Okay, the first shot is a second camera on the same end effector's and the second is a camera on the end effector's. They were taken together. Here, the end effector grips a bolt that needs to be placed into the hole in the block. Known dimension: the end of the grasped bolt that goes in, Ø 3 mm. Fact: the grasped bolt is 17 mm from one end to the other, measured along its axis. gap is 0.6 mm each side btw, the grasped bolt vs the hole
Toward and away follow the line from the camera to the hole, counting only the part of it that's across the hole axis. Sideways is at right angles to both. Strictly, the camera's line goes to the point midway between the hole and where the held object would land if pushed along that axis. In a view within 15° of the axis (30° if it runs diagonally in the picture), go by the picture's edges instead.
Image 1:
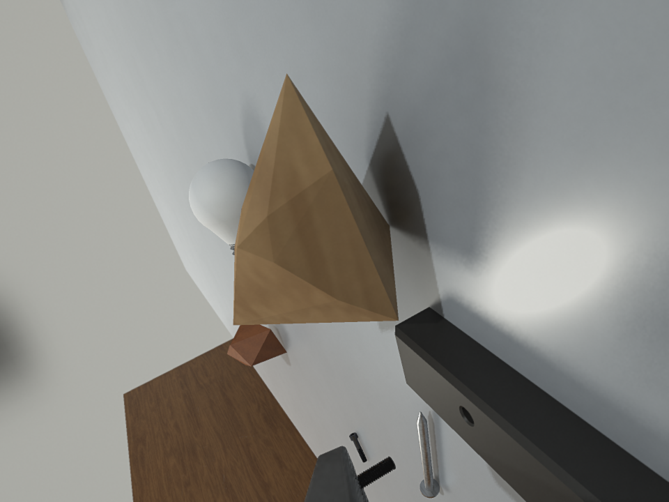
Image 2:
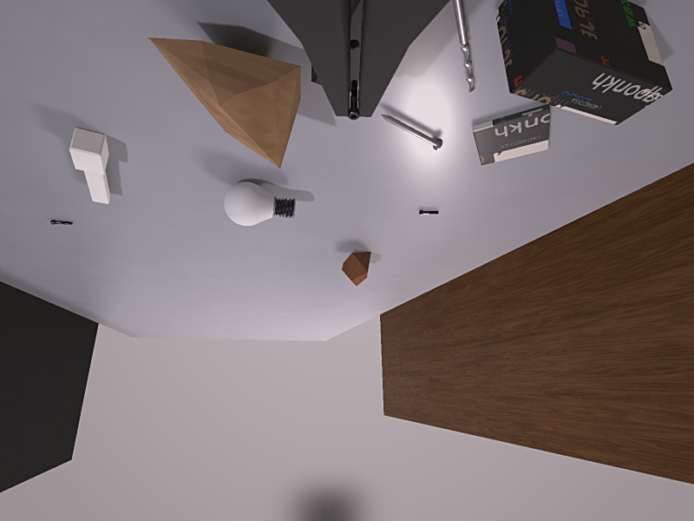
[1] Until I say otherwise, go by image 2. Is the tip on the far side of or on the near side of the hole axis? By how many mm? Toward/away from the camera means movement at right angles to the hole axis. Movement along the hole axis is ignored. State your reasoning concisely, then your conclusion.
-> Image 2: tip at [354, 82], hole at [353, 44]
Image 1: tip at [392, 462], hole at [466, 416]
Let g be the gap along the axis, d the offset away from image 2's camera, and s the offset to the right in image 2
s ≈ 0.0 mm
In image 2 it looks 13.6 mm out along the axis: 0.66 g + 0.75 d = 13.6
In image 1 it looks 18.7 mm out along the axis: 0.94 g + 0.32 d + 0.14 s = 18.7
Solving: g = 19.6 mm, d = 0.9 mm
Answer: 0.9 mm to the far side
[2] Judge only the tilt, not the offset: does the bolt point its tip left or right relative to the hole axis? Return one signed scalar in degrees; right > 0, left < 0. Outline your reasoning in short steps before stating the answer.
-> Tip at [354, 82]
10 mm back along its center line: [354, 101]
If it were straight, that would be at [354, 101]
The difference has a component of 0.9 px left
At about 2.44 px/mm, that's 0.9 / 2.44 = 0.4 mm
Its rear end leans asin(0.4 / 10) = 2° that way, so its tip points right
Answer: +2
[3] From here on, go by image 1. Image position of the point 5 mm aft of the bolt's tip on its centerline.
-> [372, 474]
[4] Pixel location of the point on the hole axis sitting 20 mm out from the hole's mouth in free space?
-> [392, 464]
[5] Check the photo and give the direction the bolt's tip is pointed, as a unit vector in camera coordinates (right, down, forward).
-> [0.87, -0.38, 0.31]
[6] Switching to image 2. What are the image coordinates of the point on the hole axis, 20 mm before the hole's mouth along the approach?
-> [354, 81]
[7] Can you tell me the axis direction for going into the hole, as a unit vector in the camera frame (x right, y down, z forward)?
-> [-0.01, -0.95, 0.31]
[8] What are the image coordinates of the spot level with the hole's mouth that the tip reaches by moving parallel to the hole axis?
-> [353, 46]
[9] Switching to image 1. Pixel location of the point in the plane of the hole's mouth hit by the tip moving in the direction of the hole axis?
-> [464, 415]
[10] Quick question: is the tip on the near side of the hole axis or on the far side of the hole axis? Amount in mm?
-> 0.6 mm to the far side
